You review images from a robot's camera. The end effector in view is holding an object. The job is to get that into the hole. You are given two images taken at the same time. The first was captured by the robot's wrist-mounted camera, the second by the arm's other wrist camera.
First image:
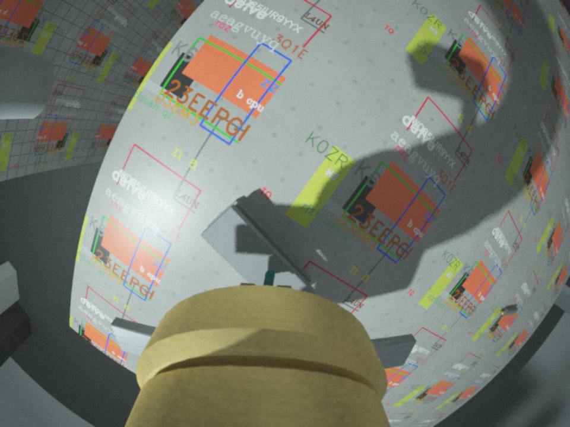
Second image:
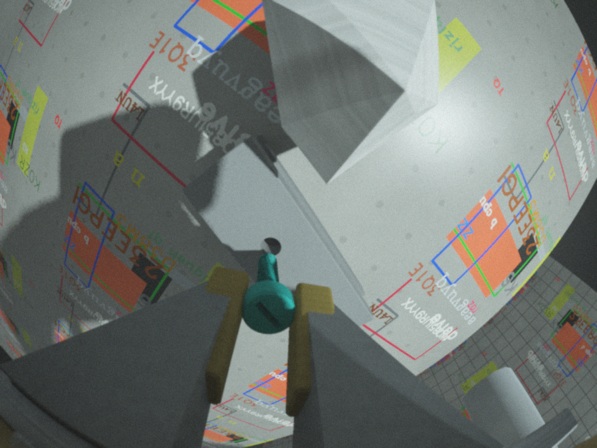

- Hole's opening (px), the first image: (270, 275)
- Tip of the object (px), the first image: (270, 273)
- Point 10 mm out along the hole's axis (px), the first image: (269, 284)
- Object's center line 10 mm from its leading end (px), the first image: (268, 283)
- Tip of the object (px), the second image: (267, 261)
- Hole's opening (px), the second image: (270, 246)
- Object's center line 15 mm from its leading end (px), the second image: (268, 284)
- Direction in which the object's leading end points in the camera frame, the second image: [-0.12, -0.25, 0.96]
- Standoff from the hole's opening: 3.2 mm
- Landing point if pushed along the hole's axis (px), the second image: (268, 256)
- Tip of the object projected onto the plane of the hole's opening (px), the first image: (270, 270)
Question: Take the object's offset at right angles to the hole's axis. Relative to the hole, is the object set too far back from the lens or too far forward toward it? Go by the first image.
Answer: Too far forward toward the lens, 3.6 mm.
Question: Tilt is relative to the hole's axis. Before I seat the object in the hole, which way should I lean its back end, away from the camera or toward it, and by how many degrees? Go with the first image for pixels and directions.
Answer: Toward the camera, by 8 degrees.
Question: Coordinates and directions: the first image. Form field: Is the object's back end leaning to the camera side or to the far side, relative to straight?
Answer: The back end leans 8° to the far side.
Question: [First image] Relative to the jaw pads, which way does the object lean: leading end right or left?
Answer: Right
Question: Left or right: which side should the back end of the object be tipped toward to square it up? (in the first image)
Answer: Right
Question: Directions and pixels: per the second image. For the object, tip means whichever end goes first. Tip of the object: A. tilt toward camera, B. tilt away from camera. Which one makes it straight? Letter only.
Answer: A
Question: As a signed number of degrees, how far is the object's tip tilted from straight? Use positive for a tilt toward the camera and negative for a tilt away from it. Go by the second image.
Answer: -8°
